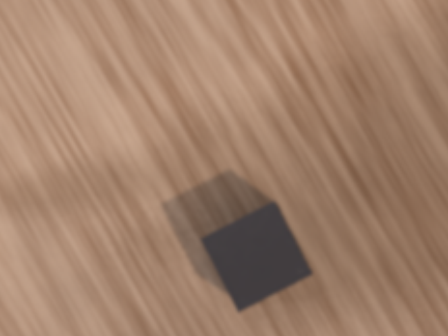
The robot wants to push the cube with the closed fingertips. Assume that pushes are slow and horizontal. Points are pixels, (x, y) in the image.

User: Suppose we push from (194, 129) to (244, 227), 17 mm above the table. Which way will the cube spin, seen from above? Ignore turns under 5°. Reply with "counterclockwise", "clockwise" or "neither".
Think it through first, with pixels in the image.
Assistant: In the image, it goes mostly down.
The center of mass is at (258, 255).
The push's line passes through the center of mass.
Pushing down, through the center of mass, slides it with almost no turn.
Answer: neither
